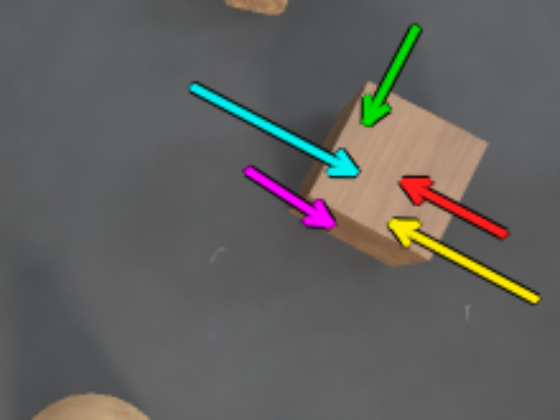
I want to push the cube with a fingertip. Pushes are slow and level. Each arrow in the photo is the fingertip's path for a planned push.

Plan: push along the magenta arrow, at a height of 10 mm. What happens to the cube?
It slides, and turns counterclockwise by about 15° (seen from above).
